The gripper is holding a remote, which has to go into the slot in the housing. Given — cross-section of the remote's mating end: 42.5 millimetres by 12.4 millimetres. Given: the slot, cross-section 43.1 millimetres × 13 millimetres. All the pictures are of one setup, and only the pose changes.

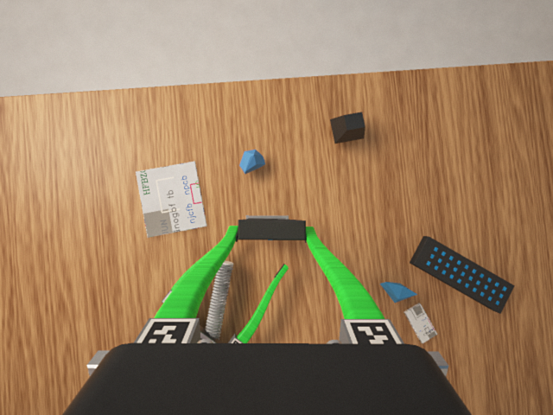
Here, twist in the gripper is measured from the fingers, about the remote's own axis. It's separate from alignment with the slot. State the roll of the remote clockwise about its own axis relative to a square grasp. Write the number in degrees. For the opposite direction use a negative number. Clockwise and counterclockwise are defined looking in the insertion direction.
0

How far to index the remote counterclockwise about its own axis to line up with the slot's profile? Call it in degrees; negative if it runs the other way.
0

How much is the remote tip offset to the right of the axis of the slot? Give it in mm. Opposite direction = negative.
0.0

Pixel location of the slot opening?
(267, 224)

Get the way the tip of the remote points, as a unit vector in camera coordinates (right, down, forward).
[-0.05, 0.03, 1.00]

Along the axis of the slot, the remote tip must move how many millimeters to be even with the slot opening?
Unclear from nearly end-on: about 4 to 38 mm. A side view would settle it.

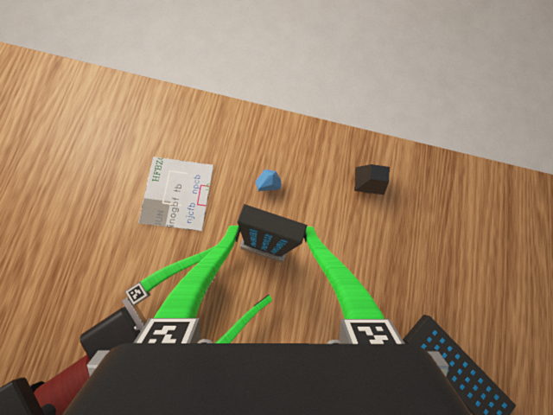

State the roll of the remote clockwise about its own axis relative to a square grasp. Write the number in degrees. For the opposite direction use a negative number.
+18

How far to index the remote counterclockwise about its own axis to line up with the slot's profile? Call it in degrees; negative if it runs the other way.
0

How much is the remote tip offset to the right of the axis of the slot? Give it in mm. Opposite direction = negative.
0.0

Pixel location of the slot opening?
(264, 244)

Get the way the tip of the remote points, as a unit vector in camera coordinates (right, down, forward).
[-0.08, 0.22, 0.97]

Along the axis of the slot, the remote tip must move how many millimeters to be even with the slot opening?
Unclear from nearly end-on: about 0 to 17 mm. A side view would settle it.

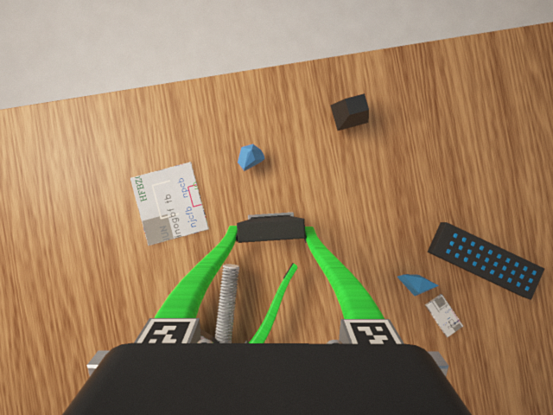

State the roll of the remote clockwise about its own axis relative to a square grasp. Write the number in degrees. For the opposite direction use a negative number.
-4

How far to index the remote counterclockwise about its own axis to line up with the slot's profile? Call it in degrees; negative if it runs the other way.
0

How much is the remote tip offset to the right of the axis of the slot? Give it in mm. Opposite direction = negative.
+0.1

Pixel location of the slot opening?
(271, 222)

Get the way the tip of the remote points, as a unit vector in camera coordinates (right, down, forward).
[-0.02, 0.02, 1.00]

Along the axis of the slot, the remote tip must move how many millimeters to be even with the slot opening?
Unclear from nearly end-on: about 0 to 16 mm. A side view would settle it.

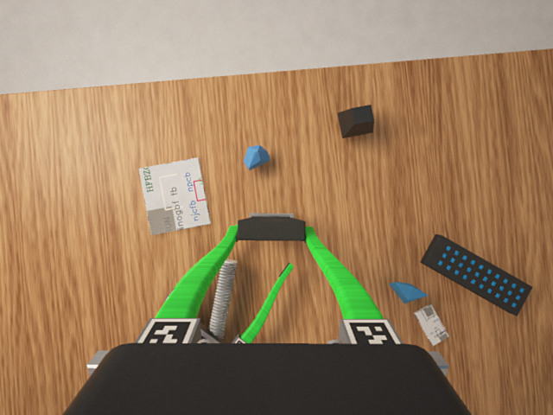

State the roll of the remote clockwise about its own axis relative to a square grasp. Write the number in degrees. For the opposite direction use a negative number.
0

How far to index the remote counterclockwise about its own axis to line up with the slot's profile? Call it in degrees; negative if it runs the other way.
0

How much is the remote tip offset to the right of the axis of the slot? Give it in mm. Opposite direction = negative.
0.0

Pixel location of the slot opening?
(271, 222)

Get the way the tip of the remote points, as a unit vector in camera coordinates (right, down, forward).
[-0.02, 0.02, 1.00]

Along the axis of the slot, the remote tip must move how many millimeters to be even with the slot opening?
Unclear from nearly end-on: about 0 to 28 mm. A side view would settle it.

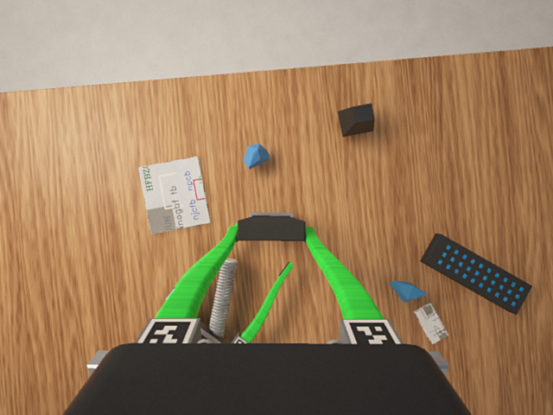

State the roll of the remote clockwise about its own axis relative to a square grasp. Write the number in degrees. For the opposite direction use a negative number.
0

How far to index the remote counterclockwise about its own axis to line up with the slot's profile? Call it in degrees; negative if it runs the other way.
0

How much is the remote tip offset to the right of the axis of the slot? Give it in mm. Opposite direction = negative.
+0.1

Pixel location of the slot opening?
(271, 221)

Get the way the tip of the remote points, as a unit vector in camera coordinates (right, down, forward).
[-0.02, 0.01, 1.00]

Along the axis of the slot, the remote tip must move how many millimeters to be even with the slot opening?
Unclear from nearly end-on: about 0 to 28 mm. A side view would settle it.
